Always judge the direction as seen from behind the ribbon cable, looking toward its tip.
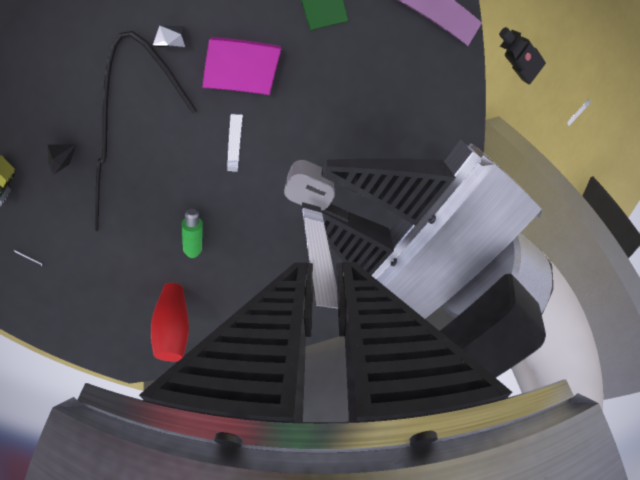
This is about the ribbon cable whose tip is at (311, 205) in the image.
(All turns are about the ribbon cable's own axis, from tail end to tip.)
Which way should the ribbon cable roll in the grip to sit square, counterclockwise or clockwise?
Counterclockwise
